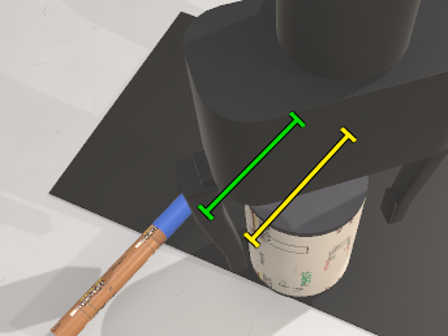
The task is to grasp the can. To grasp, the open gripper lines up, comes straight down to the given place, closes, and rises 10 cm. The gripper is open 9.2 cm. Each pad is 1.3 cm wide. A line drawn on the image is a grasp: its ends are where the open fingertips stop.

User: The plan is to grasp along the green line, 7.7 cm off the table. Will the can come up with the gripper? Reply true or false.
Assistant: false
